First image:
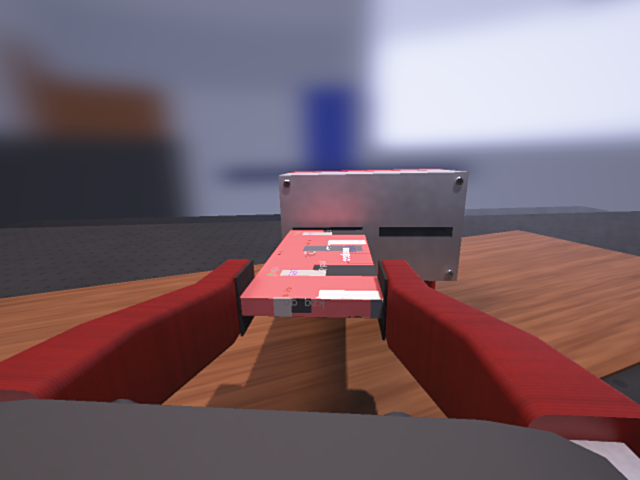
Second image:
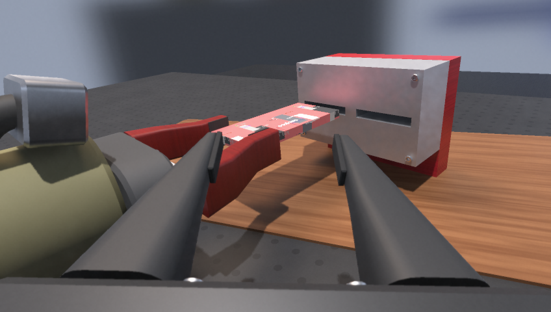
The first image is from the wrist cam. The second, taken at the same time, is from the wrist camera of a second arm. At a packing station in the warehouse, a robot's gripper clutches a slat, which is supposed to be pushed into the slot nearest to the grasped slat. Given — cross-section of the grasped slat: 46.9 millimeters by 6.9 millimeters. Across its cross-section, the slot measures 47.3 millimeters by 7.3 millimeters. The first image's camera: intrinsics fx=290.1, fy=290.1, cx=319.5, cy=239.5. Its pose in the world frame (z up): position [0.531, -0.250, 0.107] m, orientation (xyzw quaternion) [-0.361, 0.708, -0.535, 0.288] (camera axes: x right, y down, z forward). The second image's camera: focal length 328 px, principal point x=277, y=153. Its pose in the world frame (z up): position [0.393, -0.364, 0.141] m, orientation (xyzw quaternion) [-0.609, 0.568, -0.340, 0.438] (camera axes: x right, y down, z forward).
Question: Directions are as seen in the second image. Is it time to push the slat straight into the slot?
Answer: Yes. It's lined up and straight, so guide it straight in.
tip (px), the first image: x=326, y=235
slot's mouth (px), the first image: x=327, y=232
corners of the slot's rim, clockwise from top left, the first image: x=292, y=227, x=362, y=227, x=362, y=237, x=292, y=237
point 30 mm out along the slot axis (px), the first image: x=324, y=244
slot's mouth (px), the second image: x=323, y=107
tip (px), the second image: x=317, y=109
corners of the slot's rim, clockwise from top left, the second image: x=304, y=100, x=345, y=107, x=345, y=115, x=304, y=108
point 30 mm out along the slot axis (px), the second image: x=301, y=116
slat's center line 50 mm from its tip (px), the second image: x=276, y=124
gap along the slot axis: 8 mm
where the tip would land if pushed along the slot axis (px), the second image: x=323, y=107
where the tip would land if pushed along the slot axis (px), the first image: x=327, y=232
